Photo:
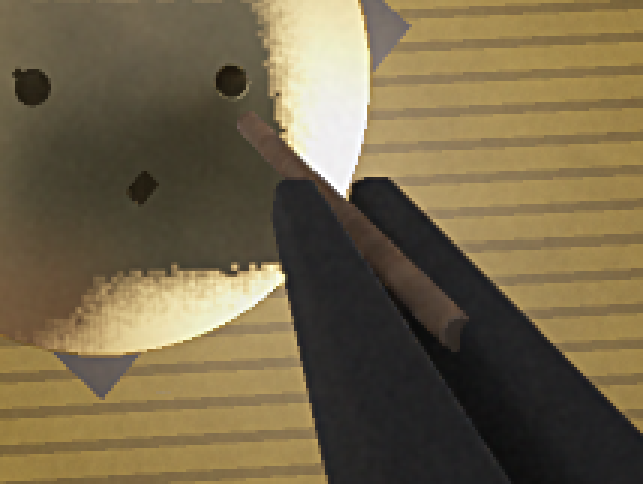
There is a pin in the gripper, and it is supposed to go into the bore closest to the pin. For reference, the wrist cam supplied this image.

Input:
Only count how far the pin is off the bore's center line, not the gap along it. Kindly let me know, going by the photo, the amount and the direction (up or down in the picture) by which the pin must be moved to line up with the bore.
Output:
Up, 6 mm

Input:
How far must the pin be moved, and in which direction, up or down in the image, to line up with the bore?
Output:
6 mm up

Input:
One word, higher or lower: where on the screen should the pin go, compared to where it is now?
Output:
higher

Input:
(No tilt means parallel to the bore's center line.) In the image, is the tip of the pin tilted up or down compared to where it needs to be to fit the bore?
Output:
up

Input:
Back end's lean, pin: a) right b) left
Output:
a
